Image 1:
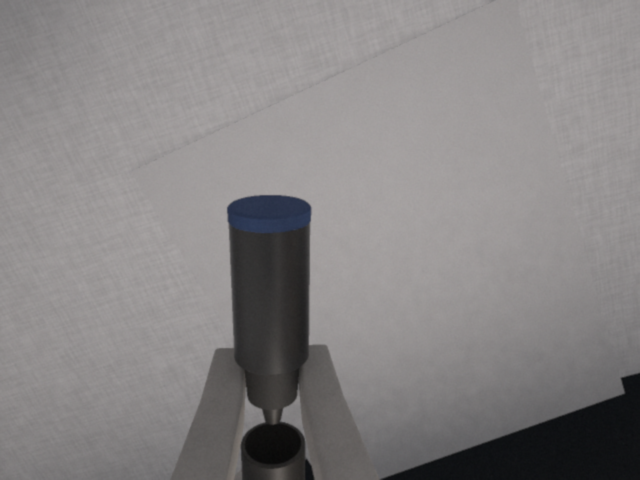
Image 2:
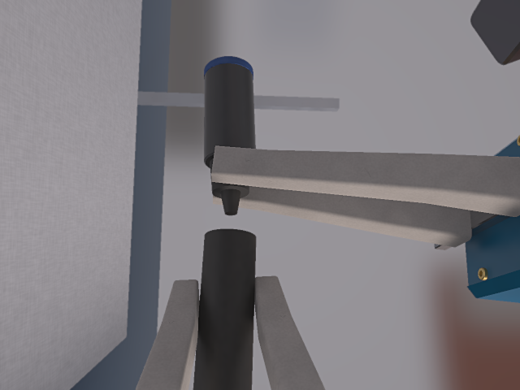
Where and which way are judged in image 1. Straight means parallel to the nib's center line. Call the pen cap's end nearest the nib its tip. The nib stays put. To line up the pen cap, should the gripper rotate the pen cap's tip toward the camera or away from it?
Rotate the tip 4° away from the camera.

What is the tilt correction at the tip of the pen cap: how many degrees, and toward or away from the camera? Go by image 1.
4° away from the camera
